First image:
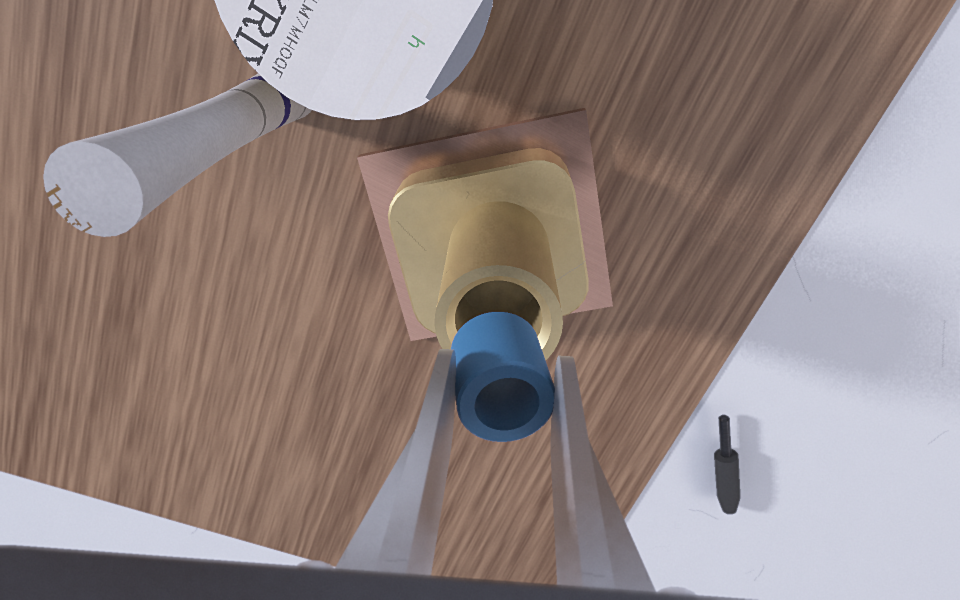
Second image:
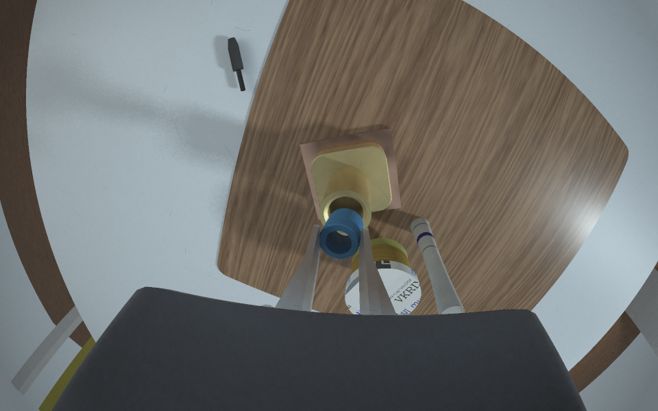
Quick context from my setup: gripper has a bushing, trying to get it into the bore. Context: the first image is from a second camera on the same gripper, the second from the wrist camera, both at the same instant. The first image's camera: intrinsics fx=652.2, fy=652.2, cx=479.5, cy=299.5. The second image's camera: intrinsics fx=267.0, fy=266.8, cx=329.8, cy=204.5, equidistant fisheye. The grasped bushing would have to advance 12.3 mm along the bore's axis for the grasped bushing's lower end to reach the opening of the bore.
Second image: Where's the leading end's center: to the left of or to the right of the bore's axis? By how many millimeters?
Right, 1 mm
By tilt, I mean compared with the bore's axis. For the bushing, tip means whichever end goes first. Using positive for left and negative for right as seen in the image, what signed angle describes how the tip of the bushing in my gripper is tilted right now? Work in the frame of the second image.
-7°
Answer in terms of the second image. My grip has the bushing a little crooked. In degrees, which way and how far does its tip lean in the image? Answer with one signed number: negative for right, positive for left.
-7°
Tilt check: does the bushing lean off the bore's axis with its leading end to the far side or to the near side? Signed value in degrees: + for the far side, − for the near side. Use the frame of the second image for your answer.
2
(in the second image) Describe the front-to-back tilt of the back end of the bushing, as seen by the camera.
Leaning toward the camera
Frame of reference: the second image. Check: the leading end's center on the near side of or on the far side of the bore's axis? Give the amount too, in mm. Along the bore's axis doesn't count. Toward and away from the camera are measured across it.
0 mm
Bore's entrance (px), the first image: (498, 324)
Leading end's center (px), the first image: (495, 350)
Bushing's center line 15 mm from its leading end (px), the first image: (504, 391)
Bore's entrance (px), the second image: (345, 214)
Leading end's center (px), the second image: (345, 225)
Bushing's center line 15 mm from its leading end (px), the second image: (340, 238)
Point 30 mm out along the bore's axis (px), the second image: (342, 242)
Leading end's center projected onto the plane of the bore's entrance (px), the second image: (346, 214)
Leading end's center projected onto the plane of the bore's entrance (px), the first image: (495, 324)
